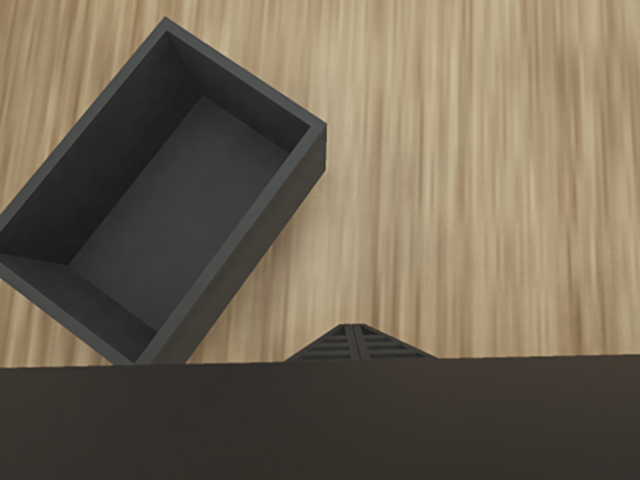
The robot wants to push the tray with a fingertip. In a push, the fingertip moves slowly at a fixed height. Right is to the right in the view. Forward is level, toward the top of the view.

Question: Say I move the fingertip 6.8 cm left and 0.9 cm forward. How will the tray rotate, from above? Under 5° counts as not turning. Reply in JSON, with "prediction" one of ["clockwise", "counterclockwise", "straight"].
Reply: {"prediction": "clockwise"}

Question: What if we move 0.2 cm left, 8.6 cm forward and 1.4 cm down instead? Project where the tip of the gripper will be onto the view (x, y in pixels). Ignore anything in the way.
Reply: (340, 111)

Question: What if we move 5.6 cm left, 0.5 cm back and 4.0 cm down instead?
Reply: (214, 336)

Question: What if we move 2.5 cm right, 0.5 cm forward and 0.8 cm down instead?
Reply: (419, 313)

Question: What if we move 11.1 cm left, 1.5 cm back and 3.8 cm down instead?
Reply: (84, 361)

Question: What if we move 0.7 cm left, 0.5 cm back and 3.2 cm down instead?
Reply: (330, 337)

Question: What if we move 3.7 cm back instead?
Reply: (352, 443)
